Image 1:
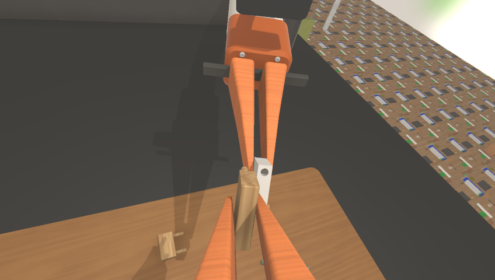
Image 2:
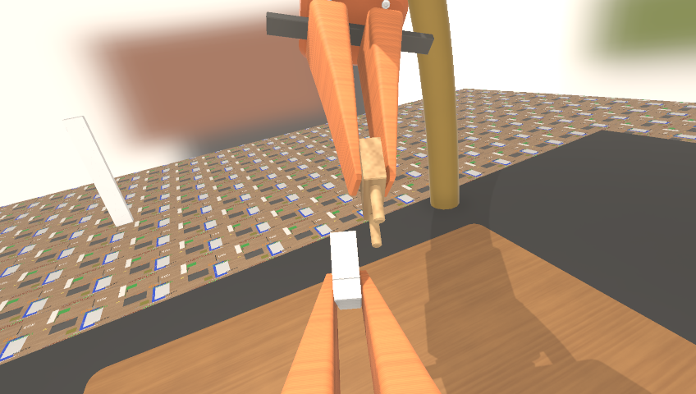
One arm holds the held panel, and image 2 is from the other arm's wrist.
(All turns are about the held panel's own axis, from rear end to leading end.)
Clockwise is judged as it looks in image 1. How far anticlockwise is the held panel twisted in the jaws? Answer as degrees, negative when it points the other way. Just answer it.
-12
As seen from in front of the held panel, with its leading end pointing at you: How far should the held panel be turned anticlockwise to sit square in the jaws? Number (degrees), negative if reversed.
-12
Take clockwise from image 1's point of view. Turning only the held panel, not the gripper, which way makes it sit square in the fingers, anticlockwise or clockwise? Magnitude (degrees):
12 degrees anticlockwise
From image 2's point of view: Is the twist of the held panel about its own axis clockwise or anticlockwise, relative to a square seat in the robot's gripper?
Anticlockwise
